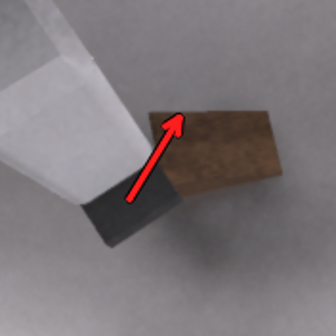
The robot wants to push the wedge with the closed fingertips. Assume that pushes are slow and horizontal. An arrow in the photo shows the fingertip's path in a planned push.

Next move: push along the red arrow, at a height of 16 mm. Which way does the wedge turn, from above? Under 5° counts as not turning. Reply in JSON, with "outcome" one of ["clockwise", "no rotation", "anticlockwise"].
{"outcome": "clockwise"}
